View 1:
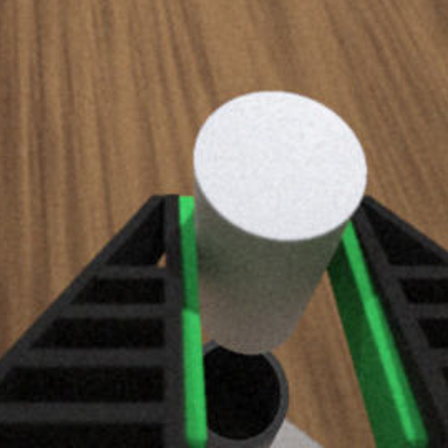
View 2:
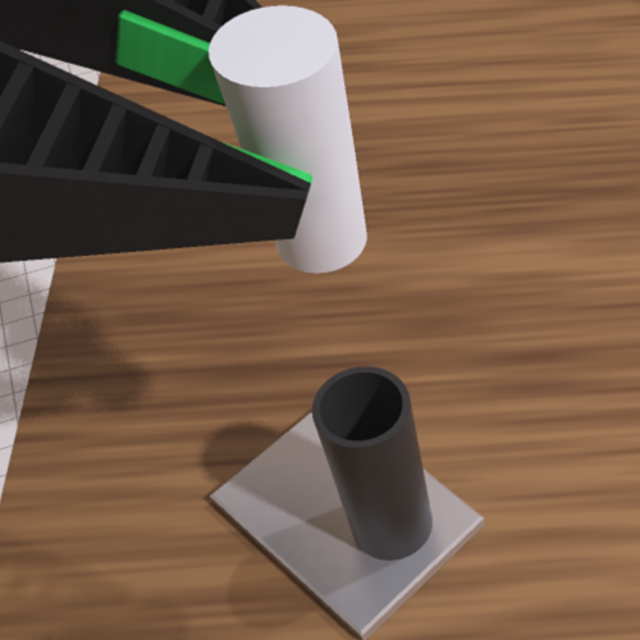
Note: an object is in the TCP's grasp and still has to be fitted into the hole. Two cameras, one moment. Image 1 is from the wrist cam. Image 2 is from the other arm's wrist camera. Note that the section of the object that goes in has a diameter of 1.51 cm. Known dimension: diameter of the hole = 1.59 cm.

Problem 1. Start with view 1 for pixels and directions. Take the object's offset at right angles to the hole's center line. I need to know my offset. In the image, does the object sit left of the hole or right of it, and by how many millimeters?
Left of it, 1.6 mm

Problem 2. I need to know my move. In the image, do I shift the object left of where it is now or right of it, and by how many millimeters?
Right of it, 1.6 mm
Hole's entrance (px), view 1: (235, 389)
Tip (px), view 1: (247, 298)
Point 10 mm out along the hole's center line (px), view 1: (240, 373)
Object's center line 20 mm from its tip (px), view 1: (263, 228)
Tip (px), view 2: (321, 239)
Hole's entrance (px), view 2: (361, 405)
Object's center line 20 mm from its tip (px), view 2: (295, 135)
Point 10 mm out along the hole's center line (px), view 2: (352, 374)
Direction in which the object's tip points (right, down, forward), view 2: [0.01, 0.52, 0.85]
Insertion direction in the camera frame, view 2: [0.02, 0.52, 0.85]
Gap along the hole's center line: 42.7 mm
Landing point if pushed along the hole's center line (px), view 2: (362, 398)
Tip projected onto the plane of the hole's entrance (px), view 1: (225, 389)

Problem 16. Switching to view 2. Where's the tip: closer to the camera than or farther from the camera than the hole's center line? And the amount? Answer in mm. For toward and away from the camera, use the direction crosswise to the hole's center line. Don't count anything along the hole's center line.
1.6 mm farther
